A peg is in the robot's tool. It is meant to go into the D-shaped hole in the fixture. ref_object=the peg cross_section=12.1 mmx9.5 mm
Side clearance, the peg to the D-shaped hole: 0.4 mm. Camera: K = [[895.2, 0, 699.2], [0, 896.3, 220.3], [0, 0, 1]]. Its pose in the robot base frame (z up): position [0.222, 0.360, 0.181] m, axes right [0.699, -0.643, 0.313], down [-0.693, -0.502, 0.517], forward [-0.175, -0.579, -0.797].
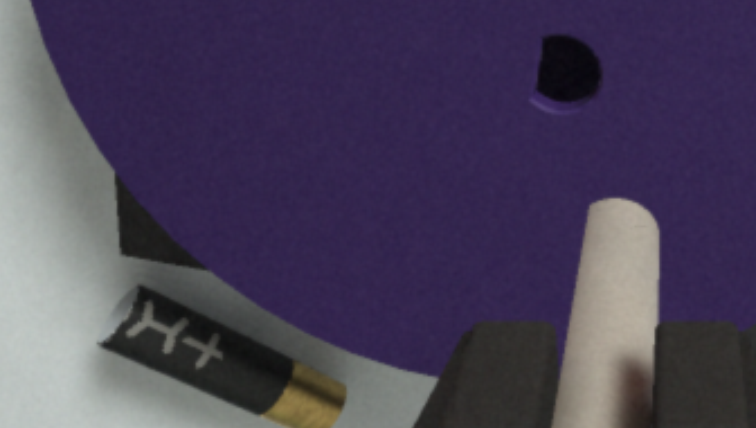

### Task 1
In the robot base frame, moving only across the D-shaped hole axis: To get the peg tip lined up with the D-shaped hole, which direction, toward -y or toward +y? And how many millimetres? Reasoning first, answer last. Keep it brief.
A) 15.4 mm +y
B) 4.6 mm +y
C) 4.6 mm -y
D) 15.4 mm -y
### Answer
Move to the right ≈ -12.9 mm, along [0.52, -0.80, 0.30]
Move further from the camera ≈ -9.4 mm, along [-0.84, -0.54, 0.00]
y: -12.9 × -0.8 + -9.4 × -0.54 = 15.4 mm
Answer: A

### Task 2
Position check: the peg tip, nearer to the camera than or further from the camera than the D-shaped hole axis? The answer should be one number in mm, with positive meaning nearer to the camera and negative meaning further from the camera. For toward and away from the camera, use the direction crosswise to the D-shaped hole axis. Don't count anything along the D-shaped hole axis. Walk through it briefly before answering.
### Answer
Tip at [616, 234], D-shaped hole at [560, 74]
Gap along the axis ≈ 31.4 mm
Pushed straight in, it lands at [626, 143]
Its miss has a component of 52.6 px further from the camera
Scale that way ≈ 5.59 px/mm
Offset = 52.6 / 5.59 = 9.4 mm
Answer: -9.4

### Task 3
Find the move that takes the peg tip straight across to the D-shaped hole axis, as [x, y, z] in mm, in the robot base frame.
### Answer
[1.3, 15.4, -3.8]

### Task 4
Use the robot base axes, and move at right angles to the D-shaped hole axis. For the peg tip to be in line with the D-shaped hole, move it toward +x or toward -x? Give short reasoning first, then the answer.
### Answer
Move to the right ≈ -12.9 mm, along [0.52, -0.80, 0.30]
Move further from the camera ≈ -9.4 mm, along [-0.84, -0.54, 0.00]
x: -12.9 × 0.52 + -9.4 × -0.84 = 1.2 mm
Answer: +x

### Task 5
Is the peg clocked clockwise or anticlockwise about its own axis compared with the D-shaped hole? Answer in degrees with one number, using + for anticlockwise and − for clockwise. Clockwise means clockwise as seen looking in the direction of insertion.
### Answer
13

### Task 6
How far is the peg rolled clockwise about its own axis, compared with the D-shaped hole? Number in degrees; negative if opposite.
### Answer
-13

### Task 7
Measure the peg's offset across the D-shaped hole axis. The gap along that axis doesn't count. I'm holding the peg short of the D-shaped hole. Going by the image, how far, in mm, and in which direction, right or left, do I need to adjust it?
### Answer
12.9 mm, left

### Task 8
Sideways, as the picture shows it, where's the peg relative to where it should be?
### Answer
Too far right
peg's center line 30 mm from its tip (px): [601, 369]
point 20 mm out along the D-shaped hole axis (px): [545, 122]
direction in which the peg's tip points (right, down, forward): [-0.03, -0.48, 0.88]
